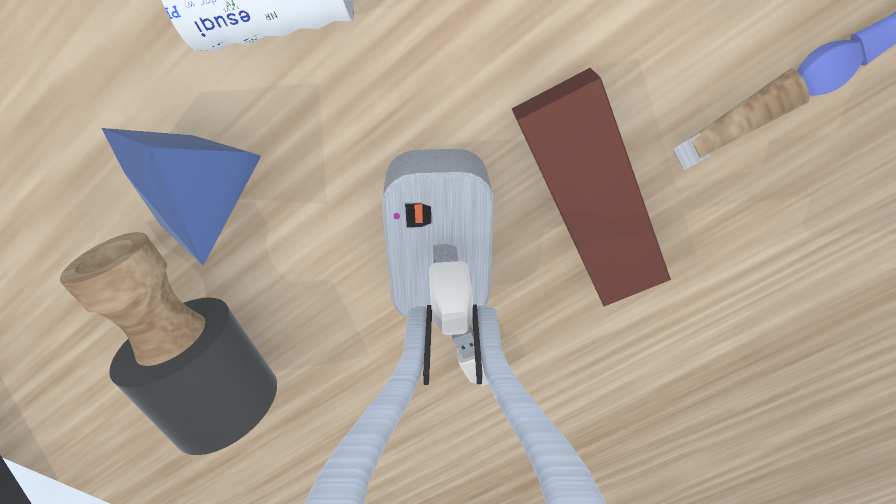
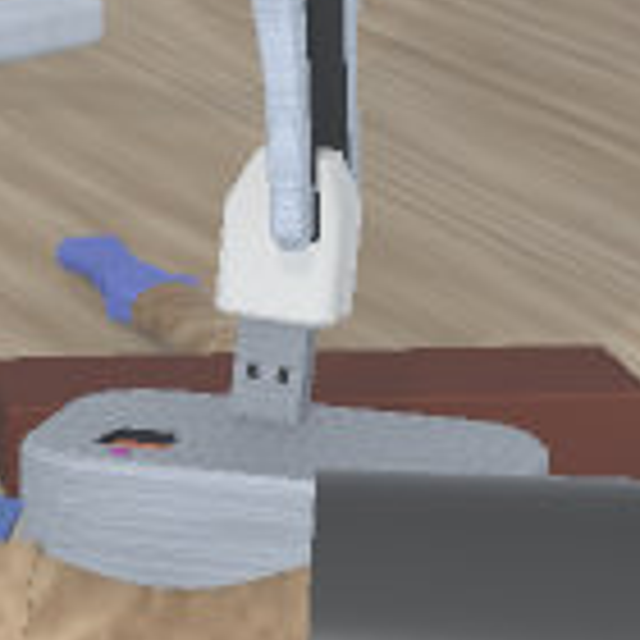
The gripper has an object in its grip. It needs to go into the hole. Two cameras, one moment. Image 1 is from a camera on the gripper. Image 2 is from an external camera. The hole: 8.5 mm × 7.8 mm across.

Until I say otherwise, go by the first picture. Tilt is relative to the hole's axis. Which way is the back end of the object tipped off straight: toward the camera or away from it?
The back end is tipped away from the camera.
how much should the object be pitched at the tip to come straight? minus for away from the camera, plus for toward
-3.5°
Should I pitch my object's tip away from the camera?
Yes.
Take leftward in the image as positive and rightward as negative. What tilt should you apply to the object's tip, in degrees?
-2.8°
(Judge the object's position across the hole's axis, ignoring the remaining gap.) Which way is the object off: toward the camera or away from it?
Away from the camera, 13.2 mm.
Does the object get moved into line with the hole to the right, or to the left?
left
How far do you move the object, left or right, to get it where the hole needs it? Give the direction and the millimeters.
7.7 mm left
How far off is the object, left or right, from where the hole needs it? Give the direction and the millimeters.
7.7 mm right
